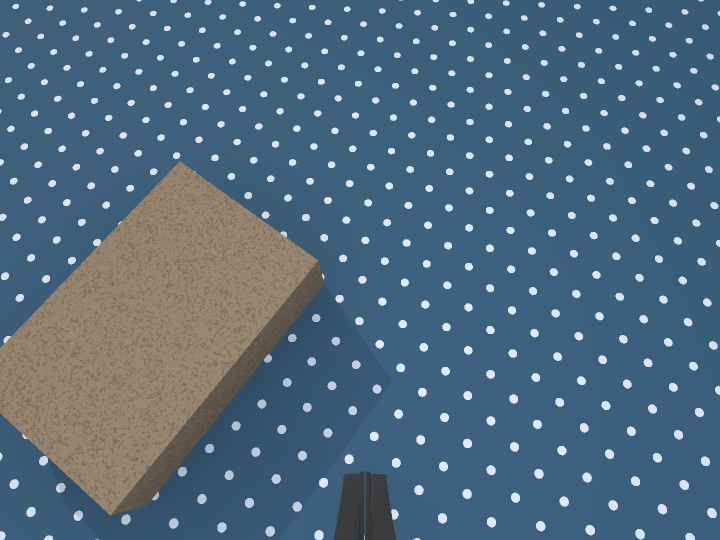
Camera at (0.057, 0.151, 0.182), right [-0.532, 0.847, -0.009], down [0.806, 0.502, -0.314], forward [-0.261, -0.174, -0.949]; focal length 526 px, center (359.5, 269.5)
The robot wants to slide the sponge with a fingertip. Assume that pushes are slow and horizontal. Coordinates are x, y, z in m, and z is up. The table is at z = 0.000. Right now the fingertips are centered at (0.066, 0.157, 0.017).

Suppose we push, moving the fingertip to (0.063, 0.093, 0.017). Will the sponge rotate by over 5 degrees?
No

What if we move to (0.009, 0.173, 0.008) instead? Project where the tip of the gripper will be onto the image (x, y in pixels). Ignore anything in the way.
(497, 352)
